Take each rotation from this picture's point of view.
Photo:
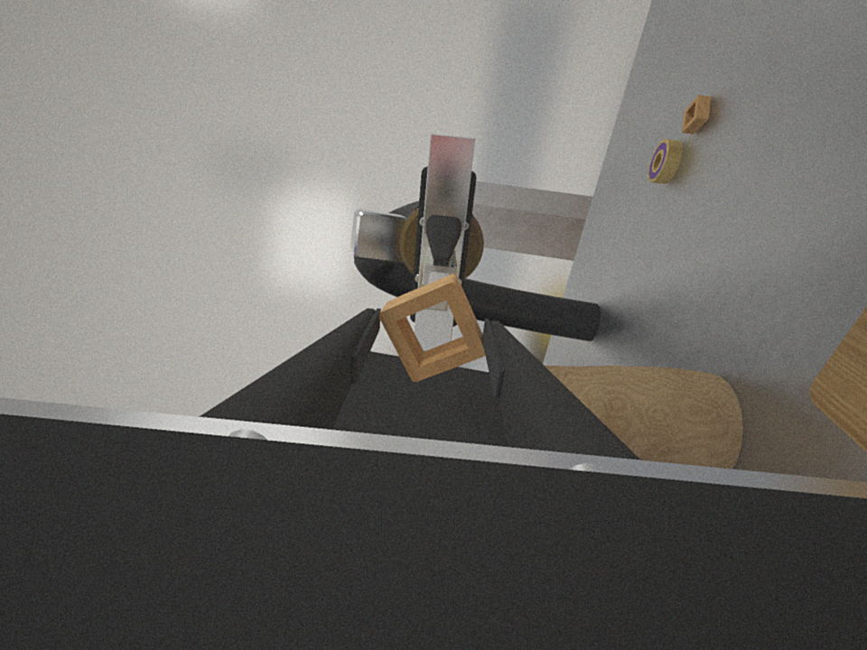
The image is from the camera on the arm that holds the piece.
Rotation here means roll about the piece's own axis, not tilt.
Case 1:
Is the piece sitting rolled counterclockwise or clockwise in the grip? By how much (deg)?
Counterclockwise, 30°
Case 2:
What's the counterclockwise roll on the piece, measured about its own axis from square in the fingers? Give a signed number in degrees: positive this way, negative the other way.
30
